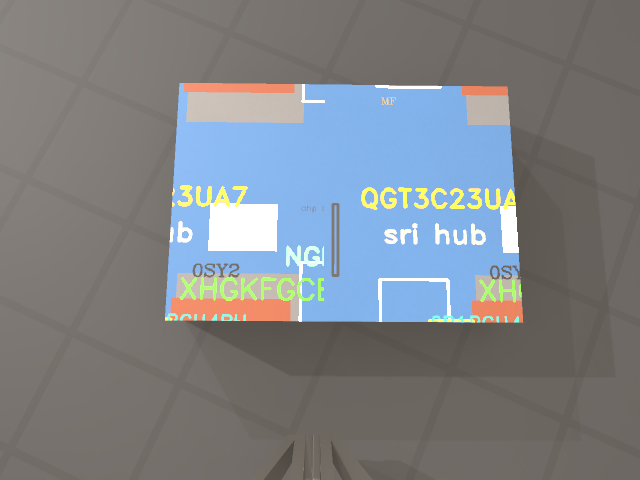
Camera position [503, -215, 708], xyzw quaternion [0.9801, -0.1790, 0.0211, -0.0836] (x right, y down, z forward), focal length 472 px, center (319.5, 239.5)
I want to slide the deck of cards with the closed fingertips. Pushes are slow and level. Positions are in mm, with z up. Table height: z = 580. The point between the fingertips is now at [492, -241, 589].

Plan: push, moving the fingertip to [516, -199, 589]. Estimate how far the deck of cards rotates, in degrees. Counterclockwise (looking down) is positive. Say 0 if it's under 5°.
0

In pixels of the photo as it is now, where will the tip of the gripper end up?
[341, 244]

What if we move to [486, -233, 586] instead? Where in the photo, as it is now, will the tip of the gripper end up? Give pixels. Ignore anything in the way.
[277, 414]
